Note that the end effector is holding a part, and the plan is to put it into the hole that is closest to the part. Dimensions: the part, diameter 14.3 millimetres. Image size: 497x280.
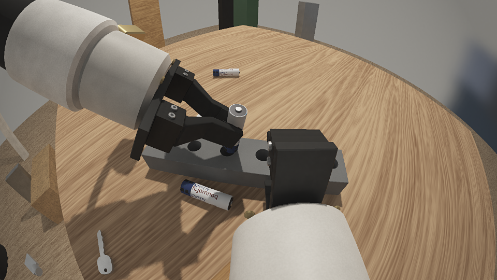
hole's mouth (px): (227, 150)
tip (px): (230, 147)
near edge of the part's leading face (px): (231, 153)
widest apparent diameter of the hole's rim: 15 px
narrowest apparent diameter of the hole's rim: 11 px
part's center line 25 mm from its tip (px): (233, 130)
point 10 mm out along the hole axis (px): (226, 143)
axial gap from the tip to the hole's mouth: 4 mm
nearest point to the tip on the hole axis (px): (227, 147)
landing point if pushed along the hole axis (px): (230, 150)
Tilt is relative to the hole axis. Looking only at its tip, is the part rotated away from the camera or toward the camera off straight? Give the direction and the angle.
Away from the camera, 8°
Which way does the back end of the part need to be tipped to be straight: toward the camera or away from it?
The back end needs to be tipped away from the camera.
